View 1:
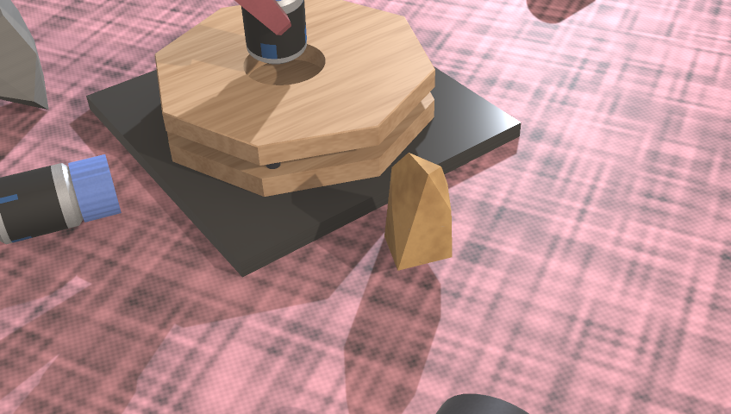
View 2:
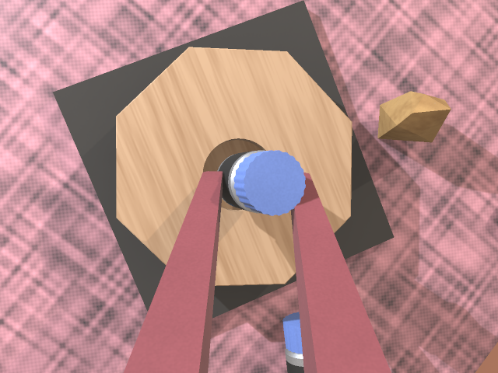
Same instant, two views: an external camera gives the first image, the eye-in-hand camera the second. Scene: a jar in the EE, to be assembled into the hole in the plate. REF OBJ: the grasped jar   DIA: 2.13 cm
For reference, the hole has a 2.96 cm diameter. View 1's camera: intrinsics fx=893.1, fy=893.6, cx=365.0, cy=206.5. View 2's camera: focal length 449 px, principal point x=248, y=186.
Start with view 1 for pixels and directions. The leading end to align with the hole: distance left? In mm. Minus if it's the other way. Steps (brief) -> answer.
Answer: Leading end at x=277, y=48, hole at x=284, y=62
Gap along the axis ≈ 6.3 mm
Pushed straight in, it lands at x=278, y=63
Its miss has a component of 5.7 px left
Scale that way ≈ 2.79 px/mm
Offset = 5.7 / 2.79 = 2.0 mm
=> -2.0
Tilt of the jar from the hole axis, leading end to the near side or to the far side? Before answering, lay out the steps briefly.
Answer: Leading end at x=277, y=48
10 mm back along its center line: x=274, y=25
If it were straight, that would be at x=274, y=23
The difference has a component of 2.1 px to the near side
At about 1.42 px/mm, that's 2.1 / 1.42 = 1.5 mm
Its rear end leans asin(1.5 / 10) = 9° that way, so its leading end points to the far side
=> far side
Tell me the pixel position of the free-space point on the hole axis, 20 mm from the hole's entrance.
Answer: x=279, y=12
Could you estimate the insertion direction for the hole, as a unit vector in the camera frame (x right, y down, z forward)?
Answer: [0.03, 0.76, 0.65]
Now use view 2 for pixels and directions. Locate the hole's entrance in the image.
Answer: x=239, y=175
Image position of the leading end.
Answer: x=241, y=180
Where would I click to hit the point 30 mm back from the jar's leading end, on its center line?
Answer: x=265, y=182
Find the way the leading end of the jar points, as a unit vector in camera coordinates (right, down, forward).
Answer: [-0.28, -0.03, 0.96]
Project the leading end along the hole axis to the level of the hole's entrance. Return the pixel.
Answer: x=239, y=180
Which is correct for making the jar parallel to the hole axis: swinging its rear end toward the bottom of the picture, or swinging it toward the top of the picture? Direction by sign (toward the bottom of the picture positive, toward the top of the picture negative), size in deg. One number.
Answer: 0
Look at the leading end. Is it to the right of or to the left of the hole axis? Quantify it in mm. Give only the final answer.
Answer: 0.0 mm
